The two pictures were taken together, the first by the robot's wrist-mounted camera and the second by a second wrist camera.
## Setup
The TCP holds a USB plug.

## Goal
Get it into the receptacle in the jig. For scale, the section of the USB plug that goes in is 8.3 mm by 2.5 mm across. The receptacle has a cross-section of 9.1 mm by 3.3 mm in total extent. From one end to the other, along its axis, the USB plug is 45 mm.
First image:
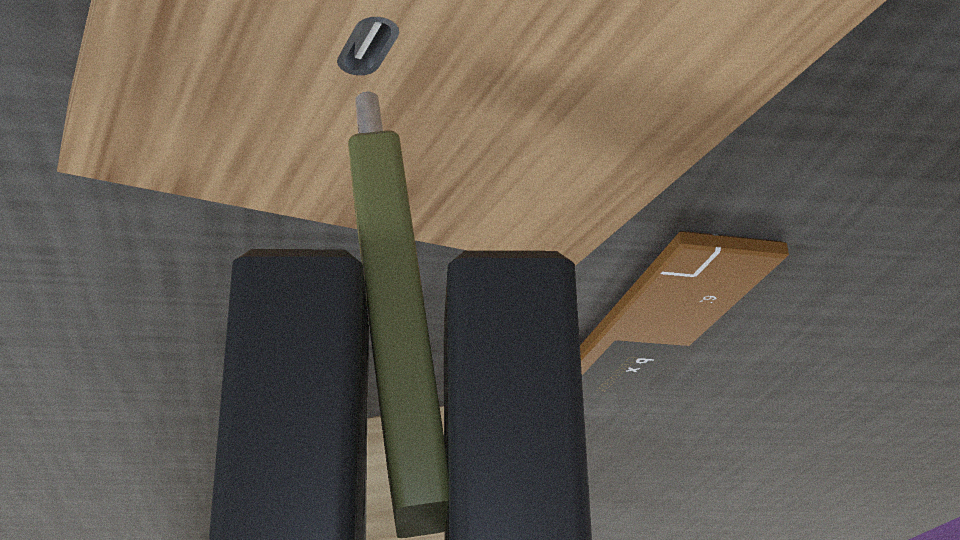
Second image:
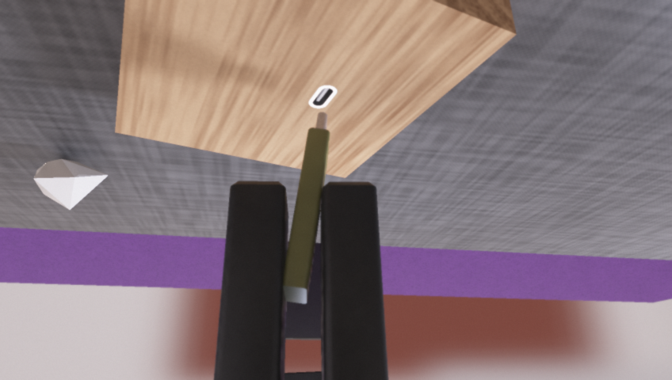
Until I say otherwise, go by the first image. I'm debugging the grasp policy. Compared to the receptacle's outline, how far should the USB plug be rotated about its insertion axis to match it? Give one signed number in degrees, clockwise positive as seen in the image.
22°
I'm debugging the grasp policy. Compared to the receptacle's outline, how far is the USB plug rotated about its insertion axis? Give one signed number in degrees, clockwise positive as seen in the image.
-22°
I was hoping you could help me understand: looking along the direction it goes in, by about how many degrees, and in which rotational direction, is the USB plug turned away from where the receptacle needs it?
22° counterclockwise
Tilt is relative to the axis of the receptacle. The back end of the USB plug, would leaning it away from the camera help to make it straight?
No
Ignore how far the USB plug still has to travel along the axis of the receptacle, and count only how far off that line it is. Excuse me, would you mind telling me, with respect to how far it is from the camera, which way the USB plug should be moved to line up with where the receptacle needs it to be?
Nearer the camera
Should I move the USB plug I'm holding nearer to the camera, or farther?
I should move it nearer.
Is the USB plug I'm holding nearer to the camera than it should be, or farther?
It's farther than it should be.
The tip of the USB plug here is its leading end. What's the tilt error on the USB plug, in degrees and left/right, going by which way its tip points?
7° left
